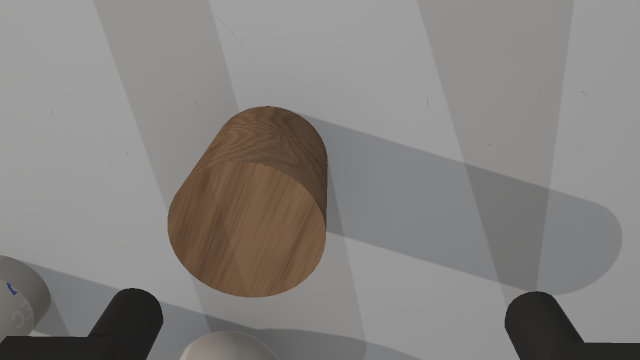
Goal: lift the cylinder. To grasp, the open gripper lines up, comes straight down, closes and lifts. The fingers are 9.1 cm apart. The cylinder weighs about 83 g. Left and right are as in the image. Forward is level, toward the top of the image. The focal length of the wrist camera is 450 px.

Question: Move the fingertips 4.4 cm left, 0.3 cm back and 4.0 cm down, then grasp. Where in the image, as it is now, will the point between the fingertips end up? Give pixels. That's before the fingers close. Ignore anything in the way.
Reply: (207, 238)

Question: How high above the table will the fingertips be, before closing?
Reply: 5.7 cm

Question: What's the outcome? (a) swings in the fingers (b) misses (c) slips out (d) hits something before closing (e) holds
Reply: e

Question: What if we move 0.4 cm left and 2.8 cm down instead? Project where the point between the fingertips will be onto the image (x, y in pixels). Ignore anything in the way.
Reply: (318, 251)

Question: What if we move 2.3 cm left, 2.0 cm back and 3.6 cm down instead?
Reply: (268, 286)

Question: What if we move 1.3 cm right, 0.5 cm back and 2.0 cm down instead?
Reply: (374, 282)
